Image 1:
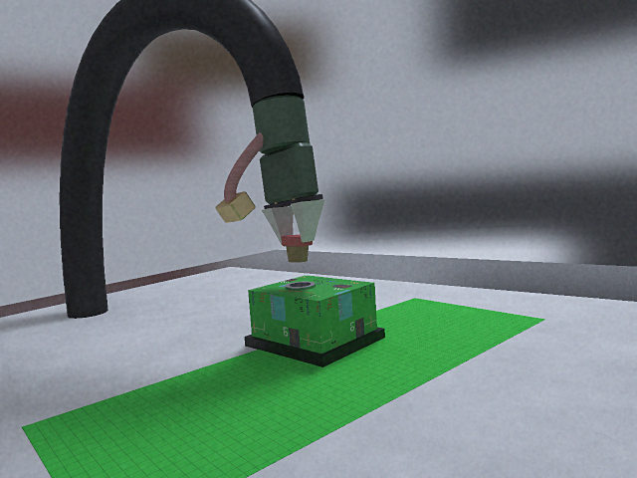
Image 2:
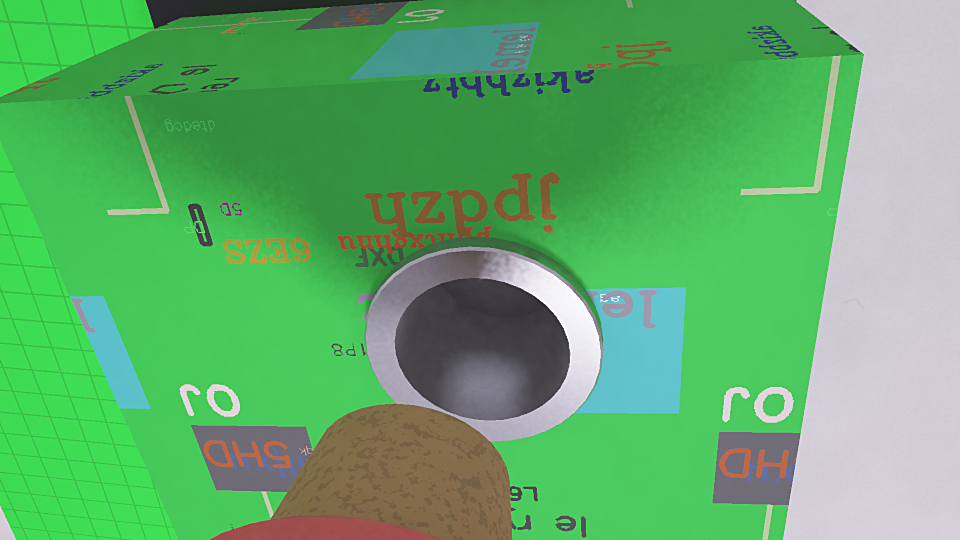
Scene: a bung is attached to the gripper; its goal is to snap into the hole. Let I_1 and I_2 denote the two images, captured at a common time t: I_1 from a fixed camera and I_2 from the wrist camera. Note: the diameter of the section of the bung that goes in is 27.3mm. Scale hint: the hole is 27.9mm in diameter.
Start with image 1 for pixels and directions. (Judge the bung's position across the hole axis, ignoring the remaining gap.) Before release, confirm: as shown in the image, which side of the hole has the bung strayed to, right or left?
Left
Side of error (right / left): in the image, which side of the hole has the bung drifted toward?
Left
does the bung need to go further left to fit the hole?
no
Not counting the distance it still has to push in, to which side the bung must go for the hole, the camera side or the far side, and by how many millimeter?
To the far side, 6.4 mm.
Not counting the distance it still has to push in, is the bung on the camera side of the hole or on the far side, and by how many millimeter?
On the camera side, 6.4 mm.
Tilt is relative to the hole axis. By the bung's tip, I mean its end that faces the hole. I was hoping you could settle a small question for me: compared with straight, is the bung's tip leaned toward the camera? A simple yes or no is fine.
Yes
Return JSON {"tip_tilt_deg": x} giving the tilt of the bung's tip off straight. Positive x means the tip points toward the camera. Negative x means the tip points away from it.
{"tip_tilt_deg": 1.6}
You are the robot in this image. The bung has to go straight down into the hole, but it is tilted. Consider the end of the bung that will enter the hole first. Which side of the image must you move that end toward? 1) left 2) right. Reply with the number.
2
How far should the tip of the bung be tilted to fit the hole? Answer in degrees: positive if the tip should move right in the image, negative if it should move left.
+2.1°
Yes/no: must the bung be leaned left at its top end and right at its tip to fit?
yes
